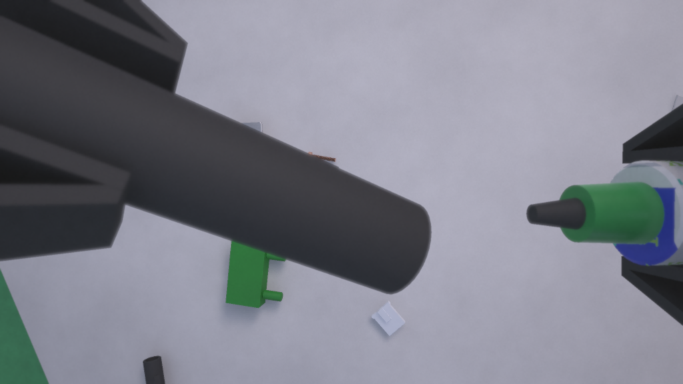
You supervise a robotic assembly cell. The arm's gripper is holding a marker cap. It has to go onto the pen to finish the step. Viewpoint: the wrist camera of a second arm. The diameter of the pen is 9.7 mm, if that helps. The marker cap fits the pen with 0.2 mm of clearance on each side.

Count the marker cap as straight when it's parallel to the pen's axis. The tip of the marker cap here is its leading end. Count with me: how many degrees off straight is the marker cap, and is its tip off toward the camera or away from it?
17 degrees, away from the camera.
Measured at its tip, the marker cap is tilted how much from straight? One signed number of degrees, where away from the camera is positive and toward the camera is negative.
+17°
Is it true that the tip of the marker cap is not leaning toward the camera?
Yes
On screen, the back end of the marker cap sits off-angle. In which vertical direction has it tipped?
Up
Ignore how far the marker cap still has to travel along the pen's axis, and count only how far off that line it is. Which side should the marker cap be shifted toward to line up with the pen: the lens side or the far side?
the lens side
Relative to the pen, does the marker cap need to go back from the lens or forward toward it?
Forward toward the lens, 1.5 mm.
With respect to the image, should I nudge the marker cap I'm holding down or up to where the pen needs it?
up
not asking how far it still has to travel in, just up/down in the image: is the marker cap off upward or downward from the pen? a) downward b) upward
a
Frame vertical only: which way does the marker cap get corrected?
Toward the top
